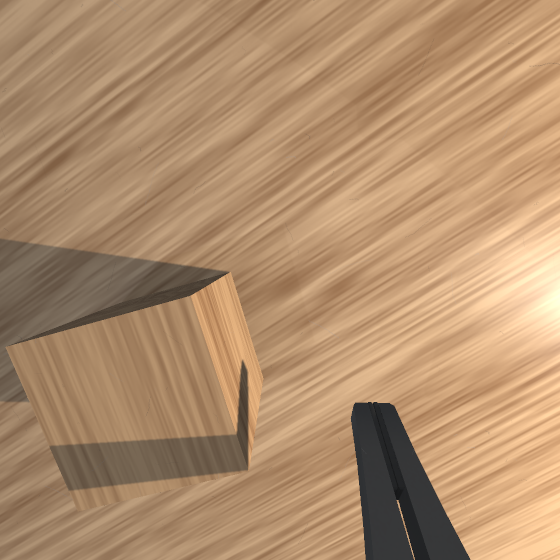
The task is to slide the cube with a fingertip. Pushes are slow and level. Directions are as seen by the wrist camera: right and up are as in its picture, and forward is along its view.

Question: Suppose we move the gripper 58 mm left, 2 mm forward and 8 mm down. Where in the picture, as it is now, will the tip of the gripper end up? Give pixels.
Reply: (198, 428)

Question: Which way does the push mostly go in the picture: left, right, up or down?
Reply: left

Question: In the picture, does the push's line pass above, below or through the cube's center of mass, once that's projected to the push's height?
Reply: Below it

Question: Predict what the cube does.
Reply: It slides, and turns clockwise by about 25° (seen from above).

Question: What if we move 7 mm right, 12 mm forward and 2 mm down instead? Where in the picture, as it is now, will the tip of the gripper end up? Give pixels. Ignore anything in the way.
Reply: (379, 400)

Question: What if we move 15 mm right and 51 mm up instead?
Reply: (414, 254)
